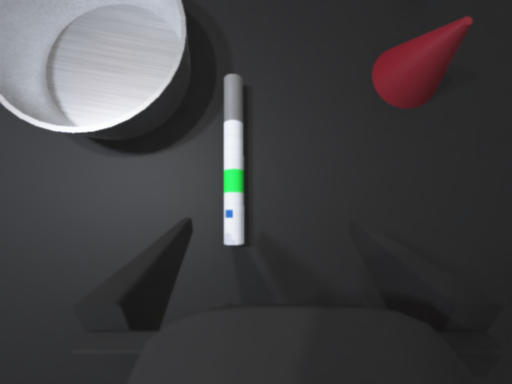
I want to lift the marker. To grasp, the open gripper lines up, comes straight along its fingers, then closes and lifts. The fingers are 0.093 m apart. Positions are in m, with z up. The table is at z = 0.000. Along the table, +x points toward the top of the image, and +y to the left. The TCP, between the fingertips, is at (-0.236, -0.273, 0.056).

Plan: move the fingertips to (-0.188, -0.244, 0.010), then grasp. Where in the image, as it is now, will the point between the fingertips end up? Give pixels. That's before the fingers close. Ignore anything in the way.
(231, 163)

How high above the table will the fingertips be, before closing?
0.010 m

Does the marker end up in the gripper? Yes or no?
Yes
